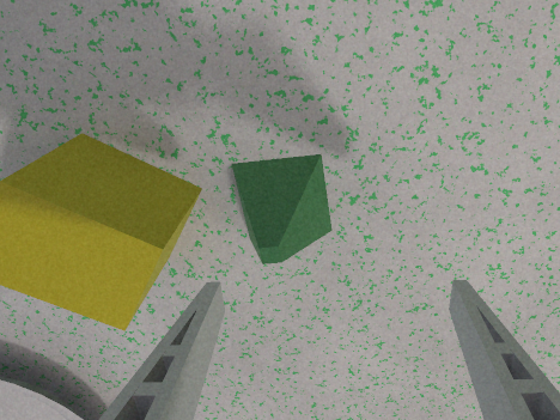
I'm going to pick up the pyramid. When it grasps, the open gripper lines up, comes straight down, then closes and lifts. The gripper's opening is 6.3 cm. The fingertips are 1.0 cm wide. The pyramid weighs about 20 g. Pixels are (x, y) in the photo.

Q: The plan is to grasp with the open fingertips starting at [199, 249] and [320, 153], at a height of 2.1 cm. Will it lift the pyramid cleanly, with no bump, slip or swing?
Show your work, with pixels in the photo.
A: Way in: clear.
The fingers overlap it by 1.3 cm from their tips.
They meet a corner or a slope.
That's too steep for friction to hold.
Answer: No.
